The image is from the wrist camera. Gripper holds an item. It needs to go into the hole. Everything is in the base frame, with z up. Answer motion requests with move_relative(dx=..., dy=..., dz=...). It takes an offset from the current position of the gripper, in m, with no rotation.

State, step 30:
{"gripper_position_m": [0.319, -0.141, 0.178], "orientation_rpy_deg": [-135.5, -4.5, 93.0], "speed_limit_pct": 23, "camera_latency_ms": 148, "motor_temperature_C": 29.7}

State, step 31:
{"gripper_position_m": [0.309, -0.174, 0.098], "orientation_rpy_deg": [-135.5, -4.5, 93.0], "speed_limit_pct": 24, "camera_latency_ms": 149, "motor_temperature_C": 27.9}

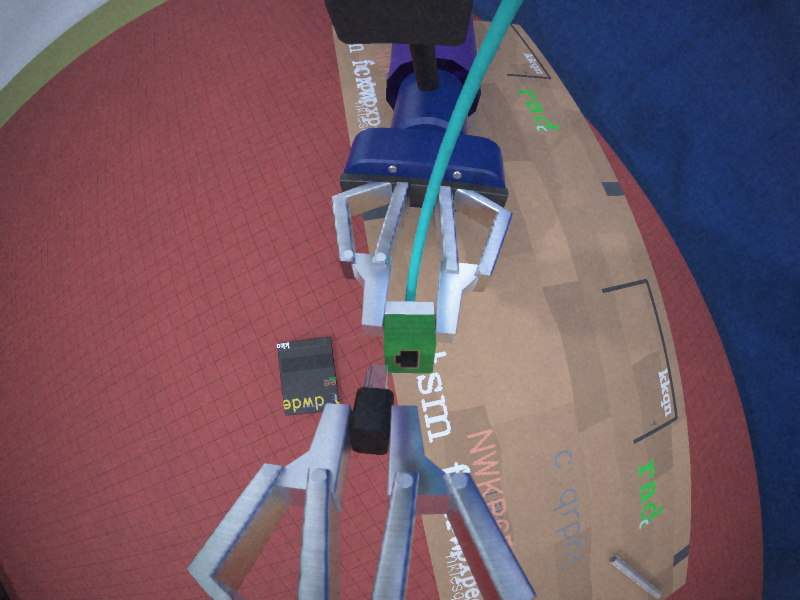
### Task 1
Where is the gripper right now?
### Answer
[0.309, -0.174, 0.098]

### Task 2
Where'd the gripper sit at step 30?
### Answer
[0.319, -0.141, 0.178]
